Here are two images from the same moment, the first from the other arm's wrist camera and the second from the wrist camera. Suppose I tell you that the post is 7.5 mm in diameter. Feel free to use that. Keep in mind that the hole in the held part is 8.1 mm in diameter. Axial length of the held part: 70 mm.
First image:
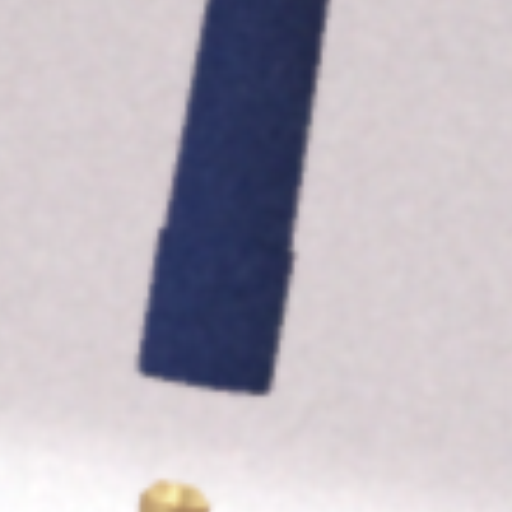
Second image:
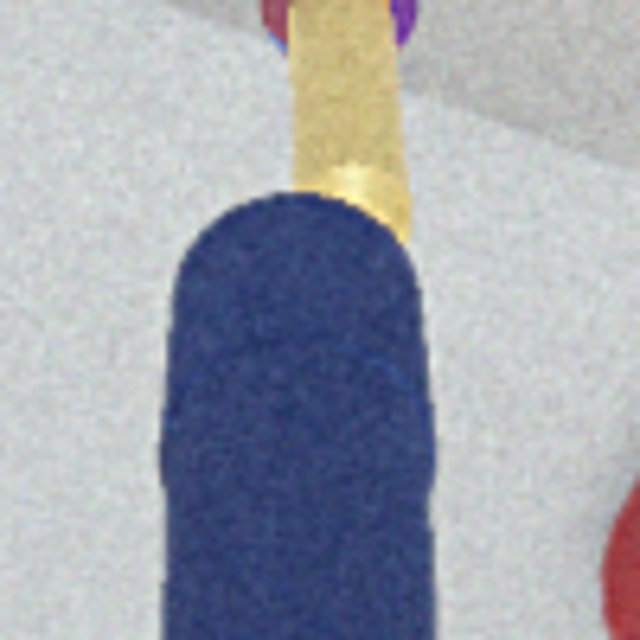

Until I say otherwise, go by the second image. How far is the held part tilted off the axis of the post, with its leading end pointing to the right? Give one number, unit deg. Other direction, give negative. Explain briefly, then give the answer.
Leading end at [296, 303]
20 mm back along its center line: [298, 528]
If it were straight, that would be at [299, 530]
The difference has a component of 0.9 px to the left
At about 20.88 px/mm, that's 0.9 / 20.88 = 0.0 mm
Its rear end leans asin(0.0 / 20) = 0° that way
Final answer: 0
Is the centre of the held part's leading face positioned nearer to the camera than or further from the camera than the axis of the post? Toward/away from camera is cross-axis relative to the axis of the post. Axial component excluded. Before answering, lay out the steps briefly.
The second image: leading end at [296, 303], post at [353, 233]
The first image: leading end at [203, 383], post at [178, 484]
Let g be the gap along the axis, d the offset away from the second image's camera, and s the offset to the right in the second image
s ≈ -3.4 mm
In the second image it looks 3.6 mm out along the axis: 0.5 g + 0.87 d + 0.02 s = 3.6
In the first image it looks 10.6 mm out along the axis: 0.99 g - 0.03 d - 0.12 s = 10.6
Solving: g = 10.2 mm, d = -1.7 mm
Final answer: nearer
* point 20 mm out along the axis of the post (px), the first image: [210, 287]
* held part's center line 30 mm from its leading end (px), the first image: [254, 82]
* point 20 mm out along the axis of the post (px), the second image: [365, 431]
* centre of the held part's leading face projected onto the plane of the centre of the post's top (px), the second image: [295, 210]
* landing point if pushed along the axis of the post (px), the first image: [186, 481]
